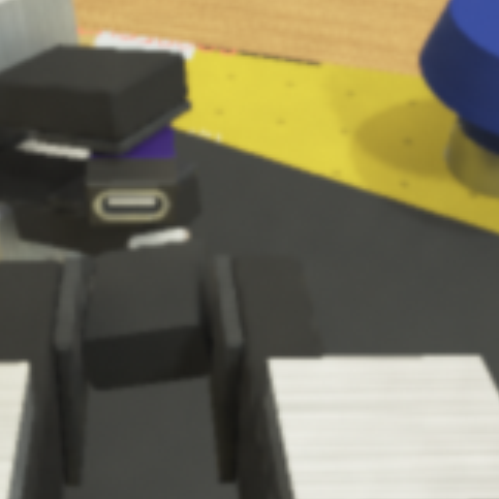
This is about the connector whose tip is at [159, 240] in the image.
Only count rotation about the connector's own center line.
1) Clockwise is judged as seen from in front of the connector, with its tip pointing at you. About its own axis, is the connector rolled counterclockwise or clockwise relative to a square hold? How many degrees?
Clockwise, 12 deg
